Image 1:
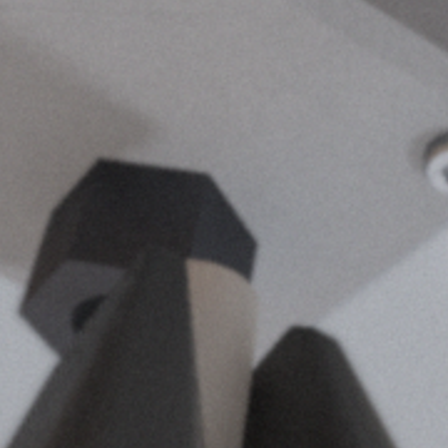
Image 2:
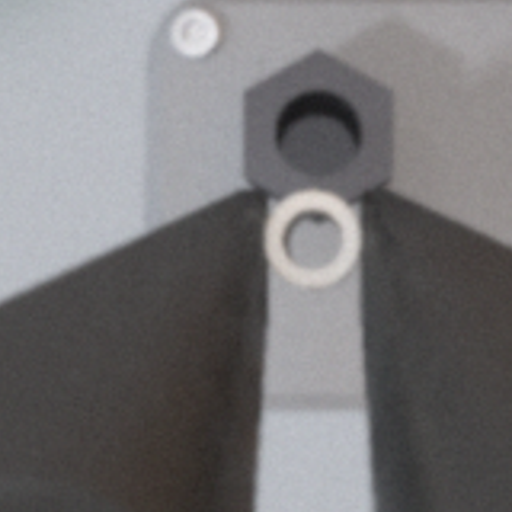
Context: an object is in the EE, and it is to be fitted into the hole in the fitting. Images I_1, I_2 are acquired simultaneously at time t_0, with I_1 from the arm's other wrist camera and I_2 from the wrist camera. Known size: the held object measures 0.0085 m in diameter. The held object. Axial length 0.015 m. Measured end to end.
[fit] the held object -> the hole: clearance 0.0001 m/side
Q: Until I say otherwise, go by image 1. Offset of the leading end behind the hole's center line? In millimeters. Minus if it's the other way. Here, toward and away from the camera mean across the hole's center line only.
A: -10.3
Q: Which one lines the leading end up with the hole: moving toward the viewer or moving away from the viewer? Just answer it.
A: away
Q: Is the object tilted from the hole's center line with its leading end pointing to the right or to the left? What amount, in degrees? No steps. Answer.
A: 1° left
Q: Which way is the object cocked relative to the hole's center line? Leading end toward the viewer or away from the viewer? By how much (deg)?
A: 0°
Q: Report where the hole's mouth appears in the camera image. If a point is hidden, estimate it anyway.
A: (126, 330)
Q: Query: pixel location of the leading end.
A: (198, 300)
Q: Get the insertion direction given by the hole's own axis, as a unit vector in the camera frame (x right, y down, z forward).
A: [0.17, -0.71, 0.68]
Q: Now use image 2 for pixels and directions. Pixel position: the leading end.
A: (316, 245)
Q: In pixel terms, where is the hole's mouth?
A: (318, 133)
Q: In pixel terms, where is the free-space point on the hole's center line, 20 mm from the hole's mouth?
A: (319, 109)
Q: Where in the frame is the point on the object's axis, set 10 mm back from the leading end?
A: (314, 241)
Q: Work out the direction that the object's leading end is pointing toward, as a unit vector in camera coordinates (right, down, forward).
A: [0.02, 0.09, 1.00]
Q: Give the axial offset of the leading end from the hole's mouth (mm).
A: 3.4
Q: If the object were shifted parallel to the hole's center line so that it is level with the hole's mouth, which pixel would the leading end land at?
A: (316, 246)
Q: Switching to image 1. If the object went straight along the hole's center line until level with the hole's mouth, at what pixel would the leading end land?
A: (206, 261)
